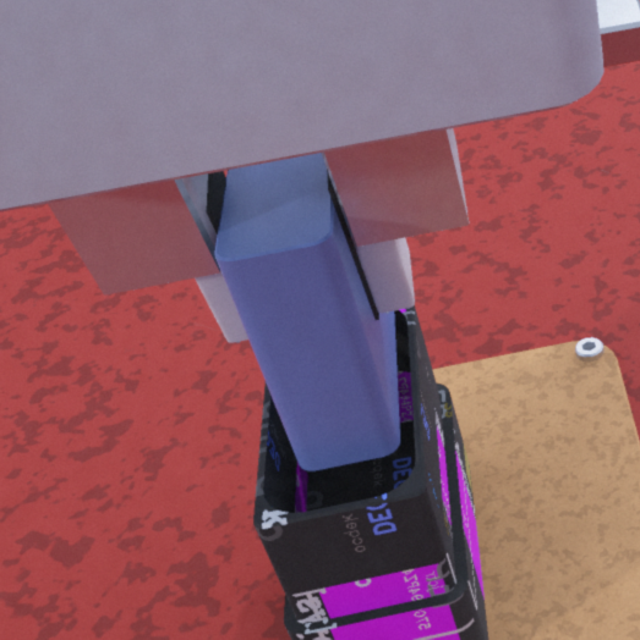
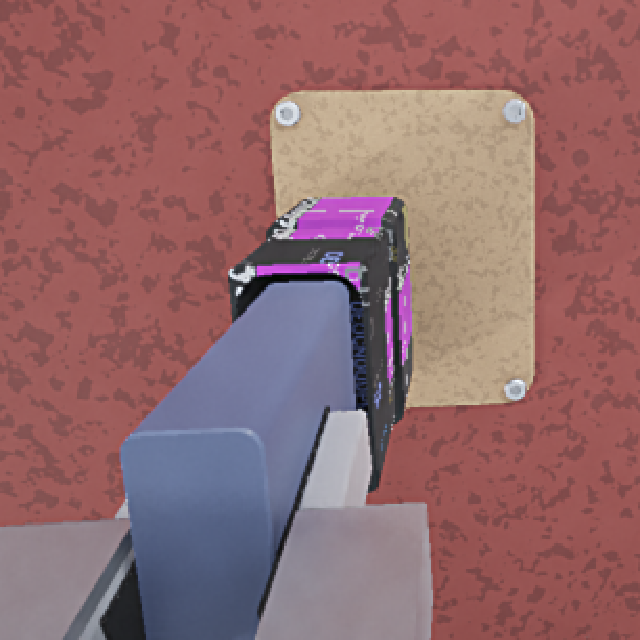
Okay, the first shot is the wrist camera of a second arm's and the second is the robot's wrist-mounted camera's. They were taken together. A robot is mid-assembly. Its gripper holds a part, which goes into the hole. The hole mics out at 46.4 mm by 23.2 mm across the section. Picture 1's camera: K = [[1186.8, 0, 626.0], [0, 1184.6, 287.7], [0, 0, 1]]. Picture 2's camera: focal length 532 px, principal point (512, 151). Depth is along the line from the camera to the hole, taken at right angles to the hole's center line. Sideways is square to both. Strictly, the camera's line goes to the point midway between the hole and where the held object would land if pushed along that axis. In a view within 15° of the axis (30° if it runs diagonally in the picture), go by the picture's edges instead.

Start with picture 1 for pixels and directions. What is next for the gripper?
It's lined up and straight, so push it straight in.
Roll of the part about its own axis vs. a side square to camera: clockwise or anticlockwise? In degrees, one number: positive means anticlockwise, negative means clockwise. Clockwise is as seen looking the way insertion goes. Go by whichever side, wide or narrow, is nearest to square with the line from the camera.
-11.9
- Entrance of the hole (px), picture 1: (340, 399)
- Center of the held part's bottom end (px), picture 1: (350, 380)
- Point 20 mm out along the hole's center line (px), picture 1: (307, 305)
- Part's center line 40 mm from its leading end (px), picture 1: (280, 177)
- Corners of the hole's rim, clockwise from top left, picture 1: (276, 325), (406, 299), (417, 488), (260, 521)
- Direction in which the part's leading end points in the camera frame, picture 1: [0.10, 0.78, 0.62]
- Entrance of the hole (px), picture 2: (305, 386)
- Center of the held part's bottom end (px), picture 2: (312, 377)
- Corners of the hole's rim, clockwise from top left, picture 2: (233, 274), (360, 270), (372, 488), (254, 495)
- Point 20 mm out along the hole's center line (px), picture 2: (265, 462)
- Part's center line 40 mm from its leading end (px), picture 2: (209, 576)
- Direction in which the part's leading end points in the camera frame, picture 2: [-0.06, -0.17, 0.98]
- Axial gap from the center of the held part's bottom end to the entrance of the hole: 1 mm
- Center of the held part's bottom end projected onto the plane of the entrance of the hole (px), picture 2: (315, 373)
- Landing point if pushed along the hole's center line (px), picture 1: (352, 386)
